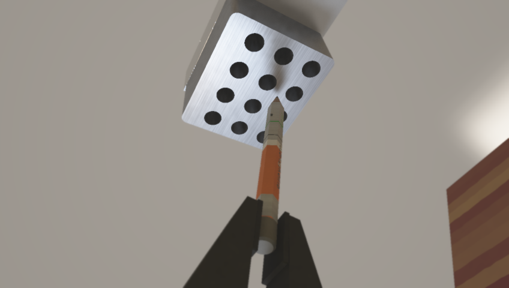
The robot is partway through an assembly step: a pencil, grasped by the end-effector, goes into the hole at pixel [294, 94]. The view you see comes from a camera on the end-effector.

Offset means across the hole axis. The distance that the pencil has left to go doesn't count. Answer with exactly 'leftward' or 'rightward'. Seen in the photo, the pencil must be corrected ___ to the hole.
rightward
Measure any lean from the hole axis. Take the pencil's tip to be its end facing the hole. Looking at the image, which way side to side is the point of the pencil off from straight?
Right
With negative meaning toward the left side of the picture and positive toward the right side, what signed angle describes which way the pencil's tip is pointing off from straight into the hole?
+7.8°
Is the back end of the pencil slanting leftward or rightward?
It slants leftward.
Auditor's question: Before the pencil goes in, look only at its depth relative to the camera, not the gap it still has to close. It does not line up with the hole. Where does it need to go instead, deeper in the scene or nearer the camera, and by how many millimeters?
Deeper in the scene, 3.3 mm
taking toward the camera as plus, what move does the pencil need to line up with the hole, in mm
-3.3 mm
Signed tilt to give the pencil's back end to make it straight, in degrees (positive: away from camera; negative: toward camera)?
+7.9°
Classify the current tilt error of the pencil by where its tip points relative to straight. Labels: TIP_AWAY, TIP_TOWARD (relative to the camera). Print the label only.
TIP_AWAY
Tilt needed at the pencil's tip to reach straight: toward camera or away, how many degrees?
Toward, 7.9°
